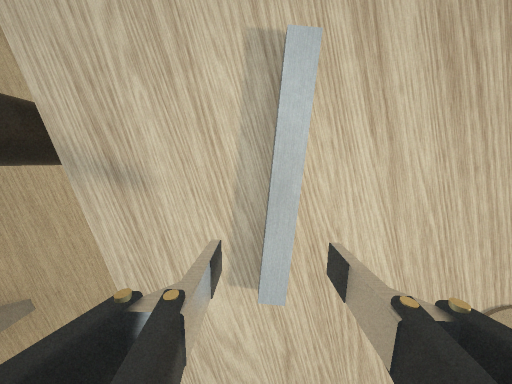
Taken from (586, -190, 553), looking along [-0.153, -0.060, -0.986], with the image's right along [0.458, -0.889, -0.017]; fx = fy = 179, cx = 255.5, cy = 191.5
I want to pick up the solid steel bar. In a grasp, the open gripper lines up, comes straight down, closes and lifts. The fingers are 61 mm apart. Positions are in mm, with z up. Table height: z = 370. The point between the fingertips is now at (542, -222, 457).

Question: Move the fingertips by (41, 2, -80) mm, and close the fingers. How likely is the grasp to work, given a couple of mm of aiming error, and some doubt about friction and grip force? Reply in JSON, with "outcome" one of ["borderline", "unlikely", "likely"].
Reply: {"outcome": "likely"}

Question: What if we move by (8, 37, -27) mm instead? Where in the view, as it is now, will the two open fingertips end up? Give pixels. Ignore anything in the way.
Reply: (188, 204) and (274, 206)

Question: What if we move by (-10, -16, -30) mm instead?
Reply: (243, 255) and (323, 257)

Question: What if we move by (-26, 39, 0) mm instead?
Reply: (142, 263) and (245, 266)

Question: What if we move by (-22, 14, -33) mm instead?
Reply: (202, 249) and (281, 251)

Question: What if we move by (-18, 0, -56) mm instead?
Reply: (225, 240) and (293, 242)

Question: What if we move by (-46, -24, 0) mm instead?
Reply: (224, 332) and (322, 335)

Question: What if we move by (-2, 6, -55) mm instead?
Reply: (227, 222) and (297, 224)
